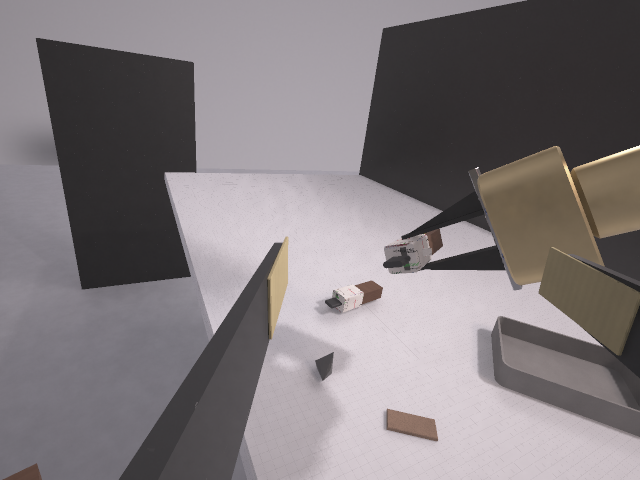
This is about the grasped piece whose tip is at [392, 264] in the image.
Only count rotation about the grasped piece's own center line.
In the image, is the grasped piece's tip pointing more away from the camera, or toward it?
toward

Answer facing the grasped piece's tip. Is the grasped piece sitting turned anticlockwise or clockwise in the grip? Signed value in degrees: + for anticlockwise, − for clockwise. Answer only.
-9
